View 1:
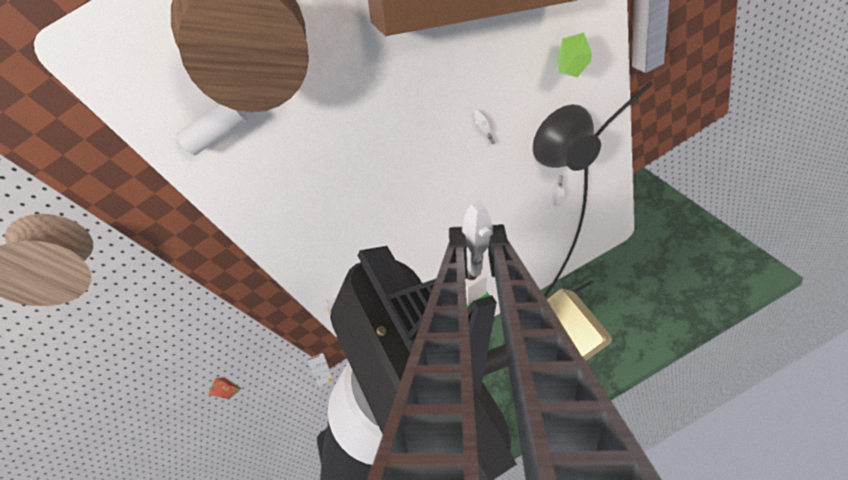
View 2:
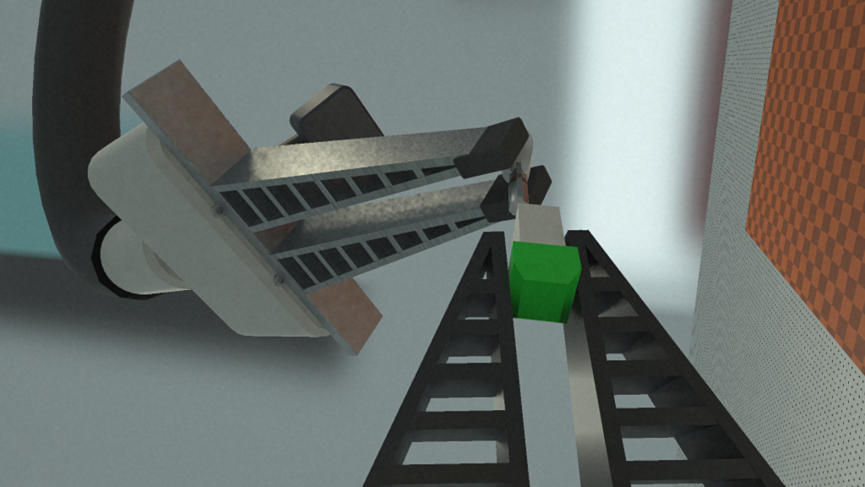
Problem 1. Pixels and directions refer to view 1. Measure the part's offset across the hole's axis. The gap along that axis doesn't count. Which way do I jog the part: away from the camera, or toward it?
away
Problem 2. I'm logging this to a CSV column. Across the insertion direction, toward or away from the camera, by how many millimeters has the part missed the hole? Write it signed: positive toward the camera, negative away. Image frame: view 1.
2.6
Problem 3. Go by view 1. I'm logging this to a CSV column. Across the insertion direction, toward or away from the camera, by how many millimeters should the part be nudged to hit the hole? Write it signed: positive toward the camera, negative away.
-2.6
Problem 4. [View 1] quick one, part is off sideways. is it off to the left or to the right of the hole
to the right
